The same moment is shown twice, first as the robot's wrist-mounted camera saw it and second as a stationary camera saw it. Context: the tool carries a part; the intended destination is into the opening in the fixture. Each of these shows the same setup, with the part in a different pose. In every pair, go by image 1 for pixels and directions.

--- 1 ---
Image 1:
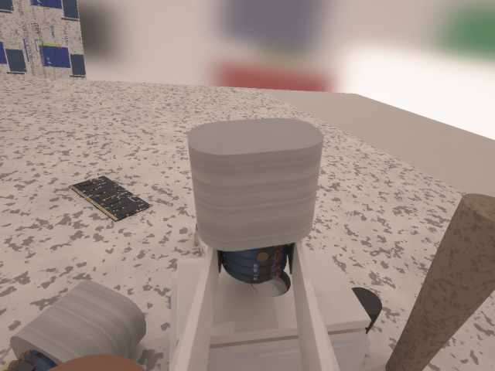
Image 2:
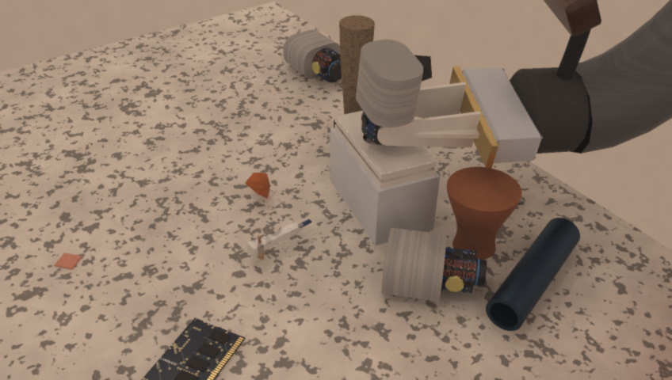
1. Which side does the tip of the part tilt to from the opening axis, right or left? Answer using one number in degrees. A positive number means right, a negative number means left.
7
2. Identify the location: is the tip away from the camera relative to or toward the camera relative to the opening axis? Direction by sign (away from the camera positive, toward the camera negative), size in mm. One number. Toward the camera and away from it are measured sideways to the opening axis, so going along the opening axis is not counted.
-2.6
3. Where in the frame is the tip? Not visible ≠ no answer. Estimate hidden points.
(254,269)
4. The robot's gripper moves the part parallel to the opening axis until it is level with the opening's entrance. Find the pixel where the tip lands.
(252,278)

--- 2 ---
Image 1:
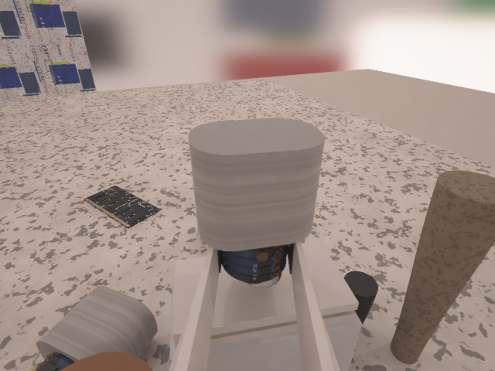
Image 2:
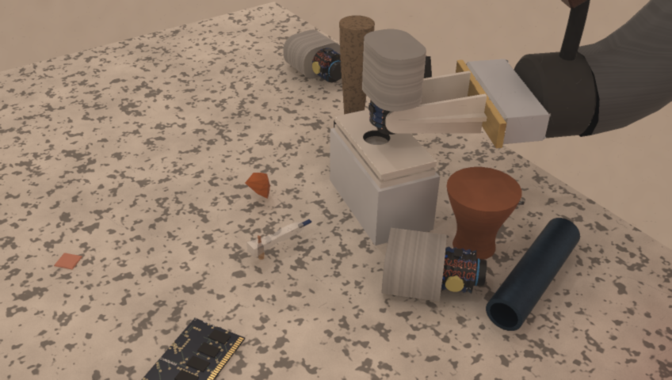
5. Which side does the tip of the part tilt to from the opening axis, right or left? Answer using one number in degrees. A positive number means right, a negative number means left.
0
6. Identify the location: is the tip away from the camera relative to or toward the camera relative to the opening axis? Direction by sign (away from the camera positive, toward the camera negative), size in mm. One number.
-9.4
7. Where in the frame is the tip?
(253,269)
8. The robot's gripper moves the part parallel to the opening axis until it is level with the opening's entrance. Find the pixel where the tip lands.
(253,284)

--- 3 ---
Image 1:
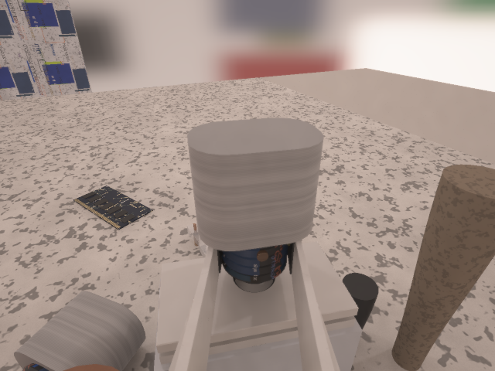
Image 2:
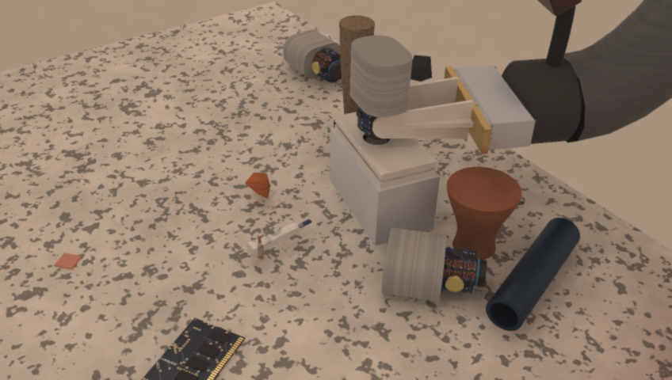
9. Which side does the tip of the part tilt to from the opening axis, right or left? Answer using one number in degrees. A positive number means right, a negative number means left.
0
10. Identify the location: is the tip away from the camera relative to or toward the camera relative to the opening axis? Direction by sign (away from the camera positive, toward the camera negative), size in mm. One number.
0.0
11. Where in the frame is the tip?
(254,269)
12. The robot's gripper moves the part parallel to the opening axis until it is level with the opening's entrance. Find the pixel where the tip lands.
(254,275)

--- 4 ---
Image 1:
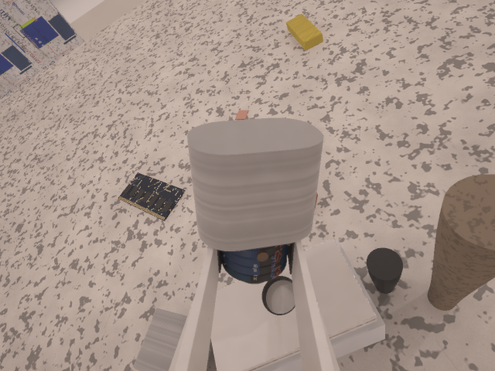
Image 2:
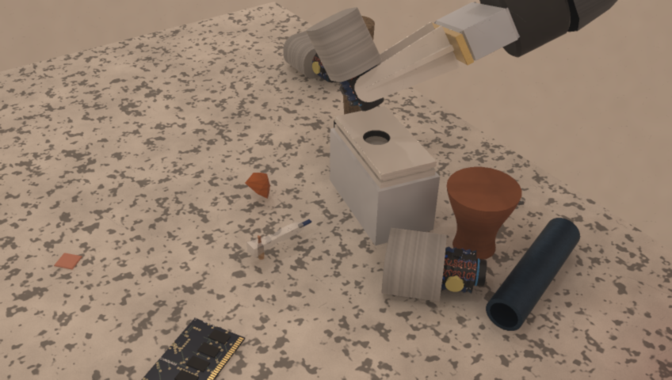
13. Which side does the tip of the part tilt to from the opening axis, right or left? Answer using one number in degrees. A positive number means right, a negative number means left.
-18
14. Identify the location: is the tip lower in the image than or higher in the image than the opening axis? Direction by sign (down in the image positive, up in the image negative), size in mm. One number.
-5.4
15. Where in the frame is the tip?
(254,269)
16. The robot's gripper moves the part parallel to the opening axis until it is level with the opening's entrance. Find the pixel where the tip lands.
(272,286)

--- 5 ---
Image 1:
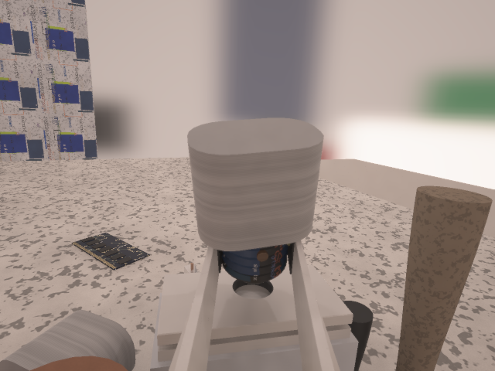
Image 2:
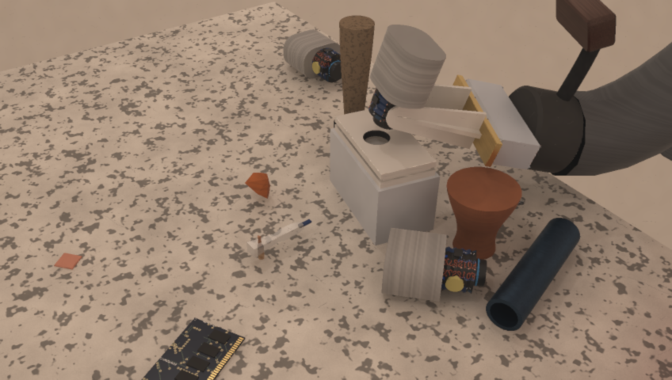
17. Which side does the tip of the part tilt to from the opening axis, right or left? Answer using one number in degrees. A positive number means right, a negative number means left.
2
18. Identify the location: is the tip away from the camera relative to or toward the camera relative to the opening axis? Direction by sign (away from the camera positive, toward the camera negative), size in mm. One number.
-6.2
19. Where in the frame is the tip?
(254,269)
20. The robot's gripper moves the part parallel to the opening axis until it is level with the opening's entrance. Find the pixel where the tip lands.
(252,292)

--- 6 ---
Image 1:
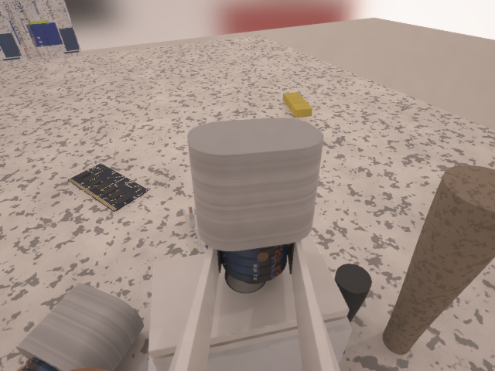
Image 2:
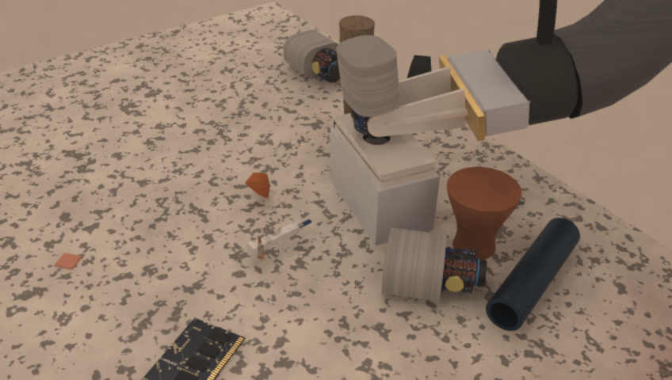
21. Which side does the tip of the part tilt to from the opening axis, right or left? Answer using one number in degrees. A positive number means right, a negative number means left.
-1
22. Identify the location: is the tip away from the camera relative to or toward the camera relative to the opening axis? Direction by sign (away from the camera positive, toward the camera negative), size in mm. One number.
0.6
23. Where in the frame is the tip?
(254,269)
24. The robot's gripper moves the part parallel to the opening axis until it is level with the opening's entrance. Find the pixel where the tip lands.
(254,272)
